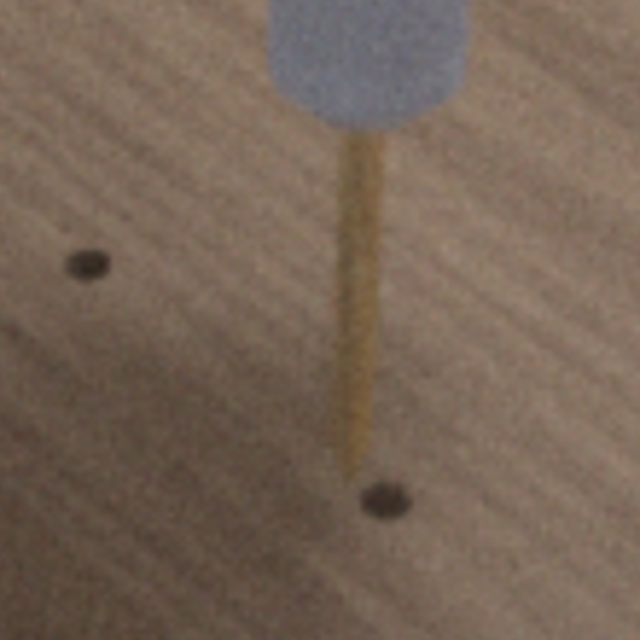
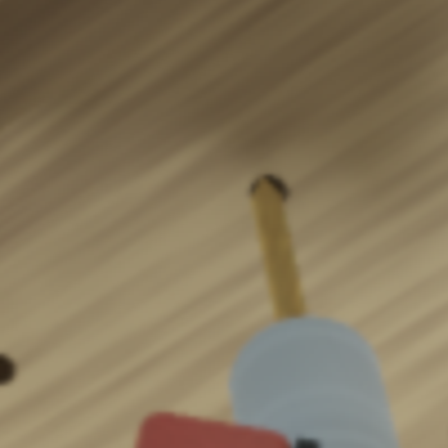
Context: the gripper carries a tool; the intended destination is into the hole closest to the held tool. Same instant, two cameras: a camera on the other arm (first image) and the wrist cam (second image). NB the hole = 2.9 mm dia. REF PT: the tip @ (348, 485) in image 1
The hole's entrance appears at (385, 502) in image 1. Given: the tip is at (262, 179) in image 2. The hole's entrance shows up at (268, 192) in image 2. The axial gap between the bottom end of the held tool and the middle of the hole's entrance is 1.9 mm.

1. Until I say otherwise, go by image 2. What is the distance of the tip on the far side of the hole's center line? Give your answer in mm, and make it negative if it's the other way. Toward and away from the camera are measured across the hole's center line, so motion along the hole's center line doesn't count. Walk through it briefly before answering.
Image 2: tip at (262, 179), hole at (268, 192)
Image 1: tip at (348, 485), hole at (385, 502)
Let g be the gap along the axis, d the offset away from image 2's camera, and s the offset to the right in image 2
s ≈ -0.5 mm
In image 2 it looks -1.0 mm out along the axis: 0.48 g + 0.88 d = -1.0
In image 1 it looks 0.8 mm out along the axis: 0.69 g + 0.08 d + 0.72 s = 0.8
Solving: g = 1.9 mm, d = -2.2 mm
Answer: -2.2
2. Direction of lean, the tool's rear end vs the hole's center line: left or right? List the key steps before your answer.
Tip at (262, 179)
30 mm back along its center line: (310, 408)
If it were straight, that would be at (251, 401)
The difference has a component of 58.9 px right
At about 15.66 px/mm, that's 58.9 / 15.66 = 3.8 mm
Its rear end leans asin(3.8 / 30) = 7° that way, so its tip points left
Answer: Right
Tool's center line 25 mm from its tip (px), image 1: (364, 97)
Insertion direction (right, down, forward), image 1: [0.07, 0.77, 0.63]
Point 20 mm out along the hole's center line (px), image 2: (262, 333)
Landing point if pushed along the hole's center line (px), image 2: (262, 166)
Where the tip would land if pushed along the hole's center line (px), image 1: (347, 509)
